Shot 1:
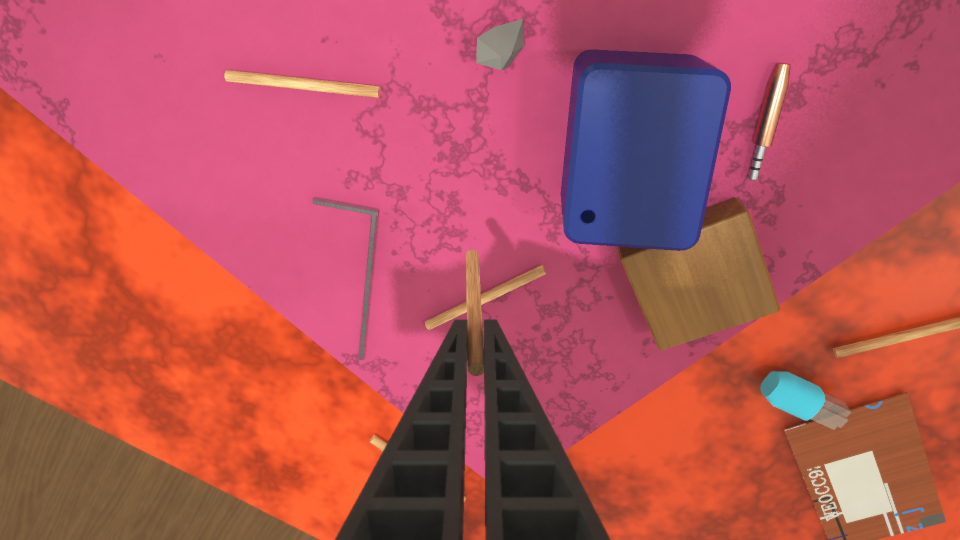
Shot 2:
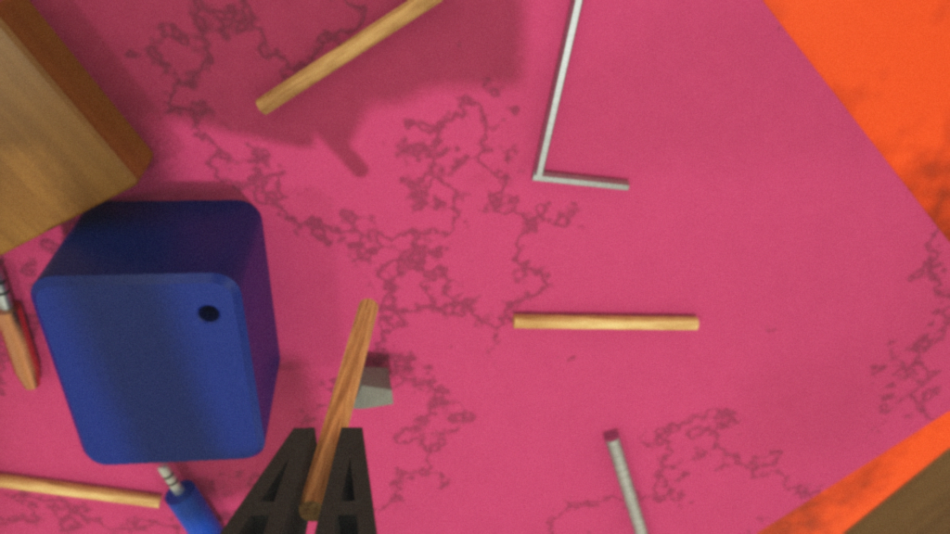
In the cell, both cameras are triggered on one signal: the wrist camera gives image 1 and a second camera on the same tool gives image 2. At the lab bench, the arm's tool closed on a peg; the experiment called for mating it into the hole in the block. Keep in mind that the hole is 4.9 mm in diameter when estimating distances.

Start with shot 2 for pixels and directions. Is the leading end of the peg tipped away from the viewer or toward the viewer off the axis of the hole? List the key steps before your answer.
If it were straight, the peg would be seen about 36° from end-on
It's seen about 33° from end-on
Its tail end leans 36 - 33 = 3° toward the viewer, so its leading end points away from the viewer
So: Away
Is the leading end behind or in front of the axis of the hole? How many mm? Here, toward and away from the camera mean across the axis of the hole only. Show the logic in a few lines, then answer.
Shot 2: leading end at [368, 306], hole at [208, 314]
Shot 1: leading end at [472, 255], hole at [588, 217]
Let g be the gap along the axis, d the offset away from shot 2's camera, and s the offset to the right in shot 2
s ≈ 34.8 mm
In shot 2 it looks -10.9 mm out along the axis: 0.62 g + 0.78 d - 0.11 s = -10.9
In shot 1 it looks 5.0 mm out along the axis: 0.36 g - 0.81 d - 0.47 s = 5.0
Solving: g = 14.0 mm, d = -20.2 mm
So: In front, 20.2 mm
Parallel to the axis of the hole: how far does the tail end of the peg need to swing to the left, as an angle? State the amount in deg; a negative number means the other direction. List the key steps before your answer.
Leading end at [368, 306]
50 mm back along its center line: [324, 465]
If it were straight, that would be at [362, 482]
The difference has a component of 40.6 px to the left
At about 6.06 px/mm, that's 40.6 / 6.06 = 6.7 mm
Its tail end leans asin(6.7 / 50) = 8° that way, so its leading end points to the right
So: -8
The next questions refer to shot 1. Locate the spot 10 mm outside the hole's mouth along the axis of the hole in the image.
[590, 228]
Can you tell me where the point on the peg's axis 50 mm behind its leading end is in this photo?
[475, 345]
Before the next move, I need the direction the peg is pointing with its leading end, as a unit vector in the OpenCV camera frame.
[-0.03, -0.51, 0.86]
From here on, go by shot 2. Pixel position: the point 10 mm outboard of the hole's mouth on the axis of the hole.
[200, 340]
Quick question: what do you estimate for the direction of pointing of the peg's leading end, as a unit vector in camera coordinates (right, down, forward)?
[0.01, -0.48, 0.88]
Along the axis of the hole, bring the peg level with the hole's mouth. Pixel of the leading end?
[369, 272]
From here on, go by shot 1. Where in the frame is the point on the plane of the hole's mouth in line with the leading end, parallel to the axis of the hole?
[476, 239]
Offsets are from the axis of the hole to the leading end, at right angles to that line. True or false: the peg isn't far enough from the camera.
False
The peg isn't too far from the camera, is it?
Yes, it is.
